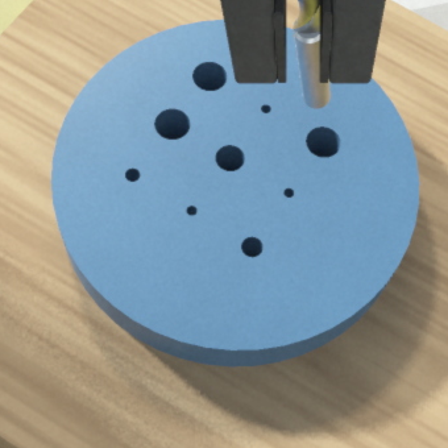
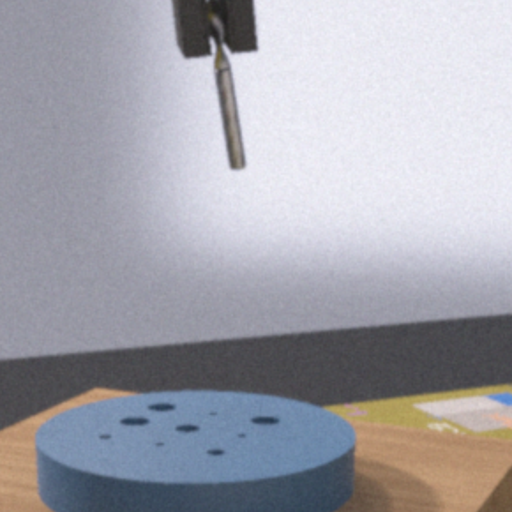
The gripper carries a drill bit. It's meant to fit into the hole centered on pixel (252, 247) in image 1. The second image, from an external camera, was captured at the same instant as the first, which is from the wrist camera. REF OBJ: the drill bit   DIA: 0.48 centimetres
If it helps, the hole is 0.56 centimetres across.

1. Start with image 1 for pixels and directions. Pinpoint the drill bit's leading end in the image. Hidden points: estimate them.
x=316, y=96
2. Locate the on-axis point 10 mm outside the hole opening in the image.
x=254, y=232
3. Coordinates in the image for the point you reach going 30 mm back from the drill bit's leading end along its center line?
x=307, y=14
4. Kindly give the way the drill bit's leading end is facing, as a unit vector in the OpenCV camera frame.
[0.06, 0.28, 0.96]
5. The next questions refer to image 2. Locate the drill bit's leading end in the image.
x=238, y=168
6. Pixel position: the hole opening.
x=216, y=452
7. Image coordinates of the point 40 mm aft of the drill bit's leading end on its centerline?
x=213, y=12
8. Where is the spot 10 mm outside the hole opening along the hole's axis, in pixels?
x=216, y=419
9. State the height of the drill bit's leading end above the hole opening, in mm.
80.6 mm
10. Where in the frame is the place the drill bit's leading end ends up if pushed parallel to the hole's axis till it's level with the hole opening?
x=237, y=455
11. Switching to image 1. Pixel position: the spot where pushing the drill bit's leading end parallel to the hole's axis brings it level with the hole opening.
x=275, y=261
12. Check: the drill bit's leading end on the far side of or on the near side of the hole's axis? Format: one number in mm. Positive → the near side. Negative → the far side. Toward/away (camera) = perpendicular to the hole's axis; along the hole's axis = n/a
+2.5
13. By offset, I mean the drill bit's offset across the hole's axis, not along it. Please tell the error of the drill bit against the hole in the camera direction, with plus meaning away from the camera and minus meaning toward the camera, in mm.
-2.5 mm
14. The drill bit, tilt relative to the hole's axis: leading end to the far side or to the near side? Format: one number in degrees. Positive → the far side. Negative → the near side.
+10.3
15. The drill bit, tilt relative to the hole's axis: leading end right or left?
right
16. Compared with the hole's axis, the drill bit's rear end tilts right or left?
left
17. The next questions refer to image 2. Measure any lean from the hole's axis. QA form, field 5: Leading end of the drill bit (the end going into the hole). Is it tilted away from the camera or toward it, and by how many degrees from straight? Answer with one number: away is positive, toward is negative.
9.6°
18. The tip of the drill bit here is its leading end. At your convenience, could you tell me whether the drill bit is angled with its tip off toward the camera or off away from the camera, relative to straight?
Away
